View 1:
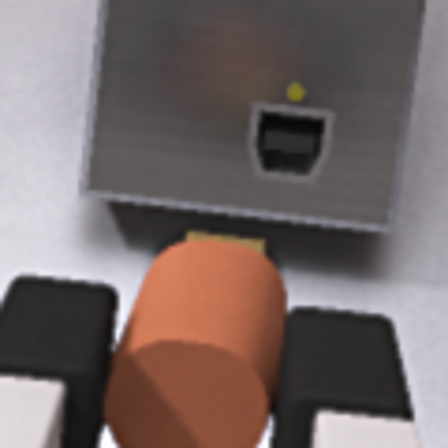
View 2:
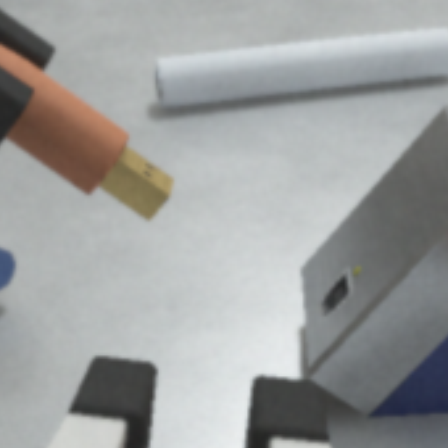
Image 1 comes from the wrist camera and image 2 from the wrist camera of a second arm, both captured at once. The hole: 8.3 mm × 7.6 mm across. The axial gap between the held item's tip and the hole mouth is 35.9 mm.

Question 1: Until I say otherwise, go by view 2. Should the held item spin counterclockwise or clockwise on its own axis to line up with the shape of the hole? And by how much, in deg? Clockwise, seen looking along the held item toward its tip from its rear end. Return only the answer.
Clockwise, 0.2 degrees
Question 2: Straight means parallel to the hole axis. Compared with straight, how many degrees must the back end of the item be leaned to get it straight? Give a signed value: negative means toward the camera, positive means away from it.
-2.2°
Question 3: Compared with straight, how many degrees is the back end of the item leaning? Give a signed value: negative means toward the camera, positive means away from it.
+2.2°
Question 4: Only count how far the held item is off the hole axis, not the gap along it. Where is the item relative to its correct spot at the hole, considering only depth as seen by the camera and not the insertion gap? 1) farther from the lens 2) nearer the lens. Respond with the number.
1
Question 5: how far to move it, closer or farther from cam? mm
closer, 8 mm
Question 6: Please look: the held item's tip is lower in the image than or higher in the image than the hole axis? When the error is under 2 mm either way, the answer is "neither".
Lower
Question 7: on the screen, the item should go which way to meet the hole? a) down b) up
b
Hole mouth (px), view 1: (289, 143)
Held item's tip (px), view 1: (222, 269)
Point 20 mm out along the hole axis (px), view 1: (289, 181)
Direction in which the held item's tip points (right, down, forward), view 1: [0.03, -0.15, 0.99]
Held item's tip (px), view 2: (162, 201)
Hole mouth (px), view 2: (335, 296)
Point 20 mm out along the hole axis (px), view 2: (251, 238)
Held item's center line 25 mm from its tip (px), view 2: (52, 125)
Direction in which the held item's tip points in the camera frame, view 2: [0.79, 0.56, 0.23]
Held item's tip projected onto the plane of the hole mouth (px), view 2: (311, 303)
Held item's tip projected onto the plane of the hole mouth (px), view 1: (232, 188)
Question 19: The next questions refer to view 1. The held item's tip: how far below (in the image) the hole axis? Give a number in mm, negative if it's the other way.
+6
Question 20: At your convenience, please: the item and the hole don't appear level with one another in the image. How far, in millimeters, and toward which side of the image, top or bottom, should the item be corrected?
Toward the top, 6 mm
